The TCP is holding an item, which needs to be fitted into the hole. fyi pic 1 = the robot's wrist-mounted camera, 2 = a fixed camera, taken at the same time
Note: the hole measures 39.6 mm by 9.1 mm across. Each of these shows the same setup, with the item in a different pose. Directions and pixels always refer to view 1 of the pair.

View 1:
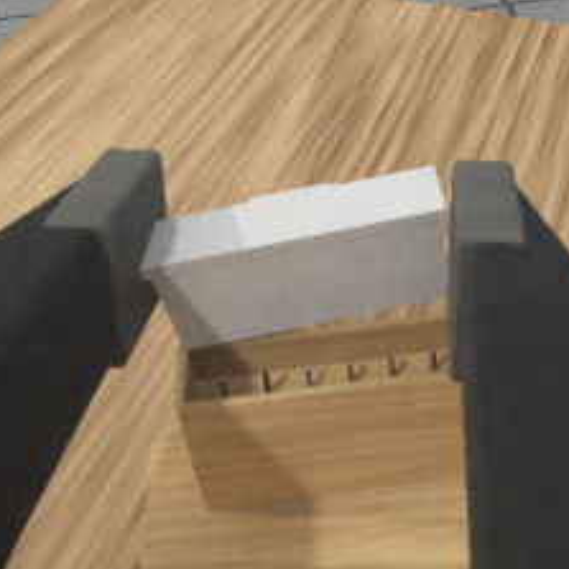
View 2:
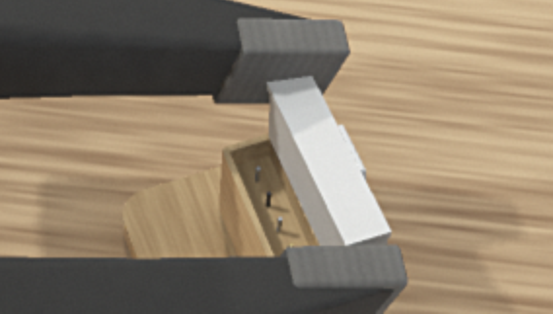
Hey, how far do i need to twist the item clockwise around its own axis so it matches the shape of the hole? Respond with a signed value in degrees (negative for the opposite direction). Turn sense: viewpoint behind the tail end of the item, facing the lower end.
-1
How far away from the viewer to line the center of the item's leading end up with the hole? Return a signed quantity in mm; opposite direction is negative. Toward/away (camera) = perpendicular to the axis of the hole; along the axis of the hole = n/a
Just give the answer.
-8
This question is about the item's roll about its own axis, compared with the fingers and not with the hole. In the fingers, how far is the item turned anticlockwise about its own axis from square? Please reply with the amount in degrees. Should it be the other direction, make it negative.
10
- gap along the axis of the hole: 3 mm

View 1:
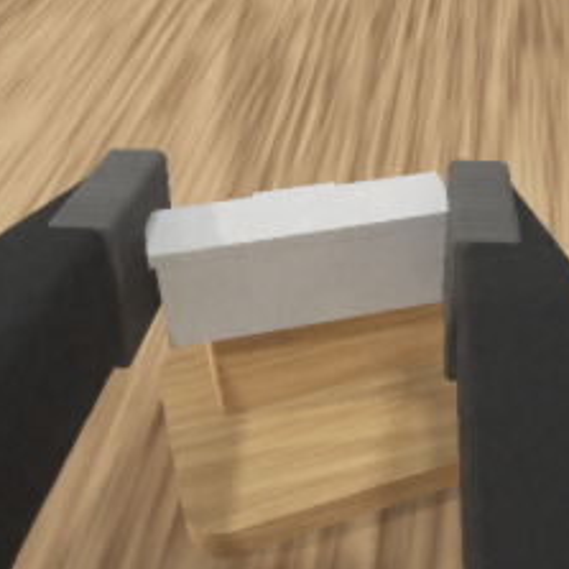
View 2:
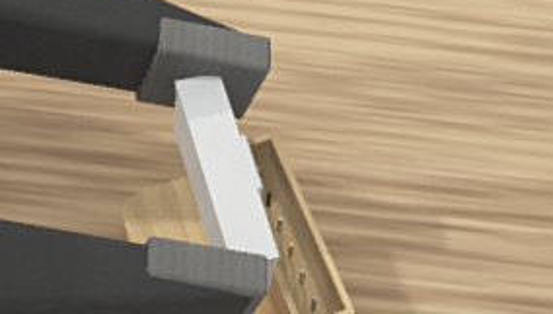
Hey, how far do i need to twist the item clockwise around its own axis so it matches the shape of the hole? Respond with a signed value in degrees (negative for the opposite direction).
-5
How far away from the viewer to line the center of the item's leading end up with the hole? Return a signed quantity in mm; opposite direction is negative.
13
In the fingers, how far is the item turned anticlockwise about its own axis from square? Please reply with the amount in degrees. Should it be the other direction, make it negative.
18
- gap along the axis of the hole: 3 mm

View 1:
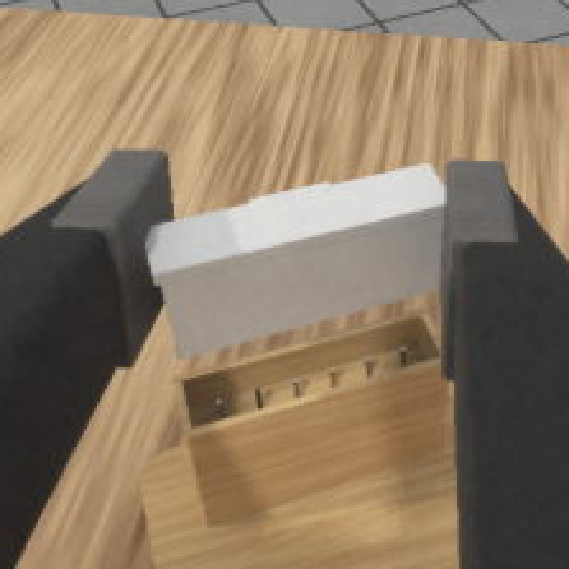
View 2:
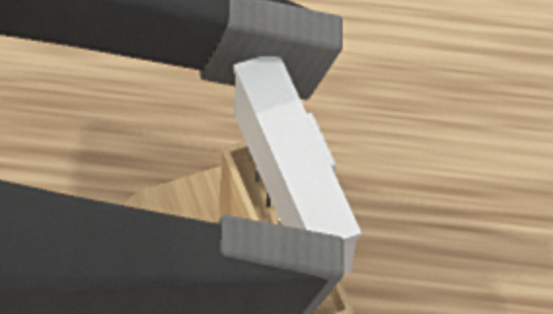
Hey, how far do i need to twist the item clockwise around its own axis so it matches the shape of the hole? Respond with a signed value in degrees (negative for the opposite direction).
0
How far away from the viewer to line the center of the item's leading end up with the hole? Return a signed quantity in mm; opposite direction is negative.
0
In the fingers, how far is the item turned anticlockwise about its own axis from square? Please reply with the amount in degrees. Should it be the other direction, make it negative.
23
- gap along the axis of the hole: 15 mm

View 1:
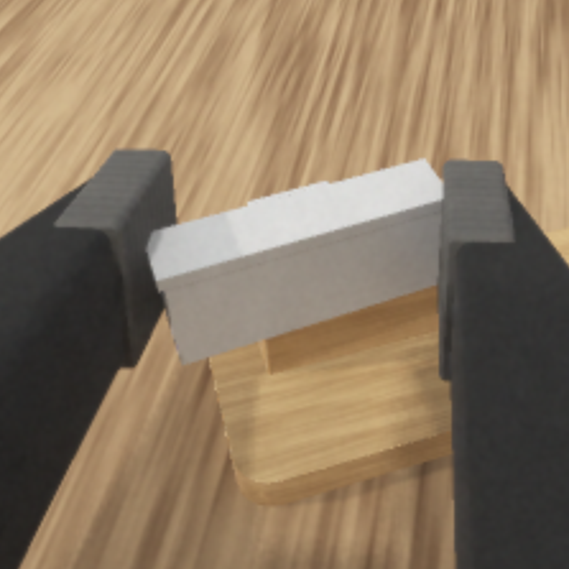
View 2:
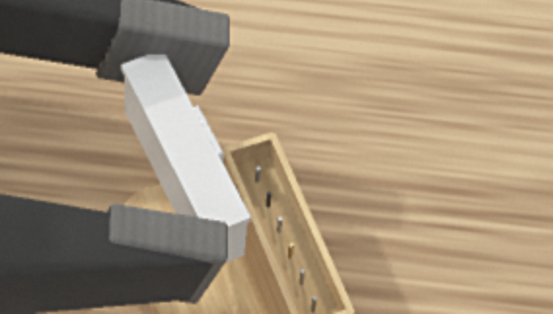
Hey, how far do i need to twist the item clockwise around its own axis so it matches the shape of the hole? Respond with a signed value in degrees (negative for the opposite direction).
5
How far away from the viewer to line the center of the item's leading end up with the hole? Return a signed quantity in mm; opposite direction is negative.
20
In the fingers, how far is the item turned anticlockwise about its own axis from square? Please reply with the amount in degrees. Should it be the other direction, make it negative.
26
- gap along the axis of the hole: 2 mm

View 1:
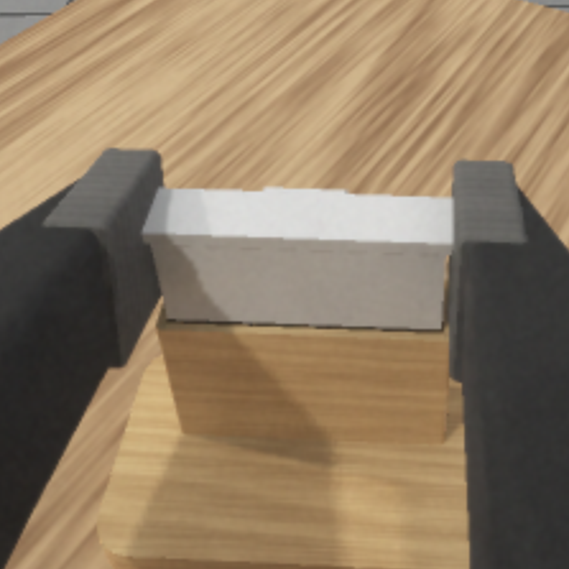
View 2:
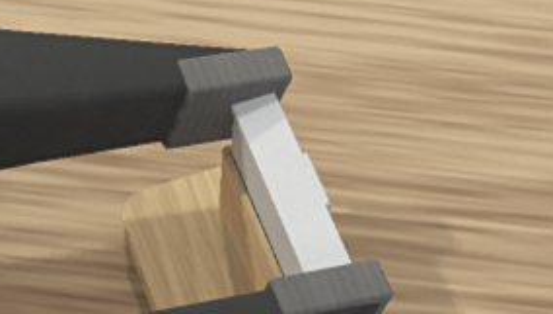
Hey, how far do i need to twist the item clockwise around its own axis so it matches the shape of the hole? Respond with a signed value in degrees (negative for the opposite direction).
0
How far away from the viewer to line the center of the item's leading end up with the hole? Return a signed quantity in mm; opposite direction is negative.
0
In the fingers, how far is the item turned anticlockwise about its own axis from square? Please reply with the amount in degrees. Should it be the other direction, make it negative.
0
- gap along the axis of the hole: 0 mm
